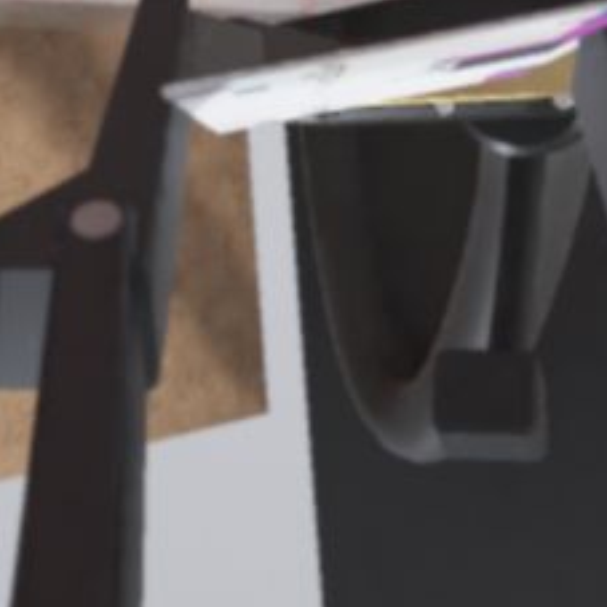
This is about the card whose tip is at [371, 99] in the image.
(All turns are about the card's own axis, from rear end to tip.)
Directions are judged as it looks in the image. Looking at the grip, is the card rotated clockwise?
No
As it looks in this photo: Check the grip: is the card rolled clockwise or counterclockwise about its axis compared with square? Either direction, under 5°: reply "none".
Counterclockwise
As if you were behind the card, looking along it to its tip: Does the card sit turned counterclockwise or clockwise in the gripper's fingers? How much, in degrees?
11° counterclockwise
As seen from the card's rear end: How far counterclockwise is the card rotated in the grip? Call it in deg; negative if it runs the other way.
11
